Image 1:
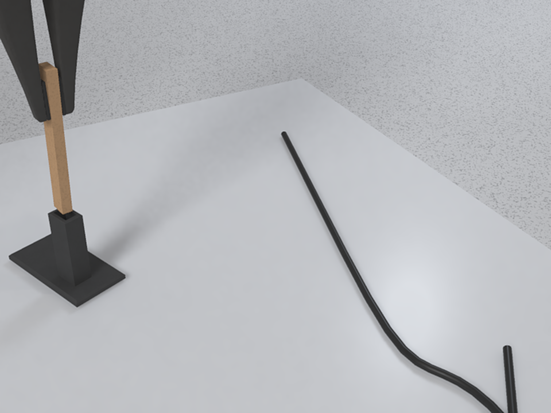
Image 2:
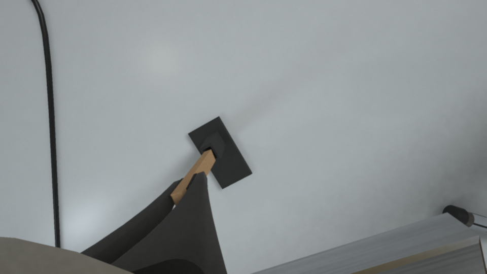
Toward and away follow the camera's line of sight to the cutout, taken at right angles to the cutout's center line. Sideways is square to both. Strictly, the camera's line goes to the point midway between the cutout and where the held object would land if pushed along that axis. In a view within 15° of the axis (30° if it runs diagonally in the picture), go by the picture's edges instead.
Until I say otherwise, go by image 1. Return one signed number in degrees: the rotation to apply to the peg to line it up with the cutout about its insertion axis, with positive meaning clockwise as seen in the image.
-8
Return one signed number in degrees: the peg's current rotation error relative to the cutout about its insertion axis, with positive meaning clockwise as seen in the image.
8
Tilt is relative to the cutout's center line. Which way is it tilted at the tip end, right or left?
left
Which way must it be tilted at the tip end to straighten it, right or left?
right
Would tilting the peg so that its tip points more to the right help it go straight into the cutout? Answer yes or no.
yes
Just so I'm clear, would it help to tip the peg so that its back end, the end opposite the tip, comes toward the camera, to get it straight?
No
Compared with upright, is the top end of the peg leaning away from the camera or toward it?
toward
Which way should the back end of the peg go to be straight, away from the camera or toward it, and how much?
Away from the camera, 2 degrees.
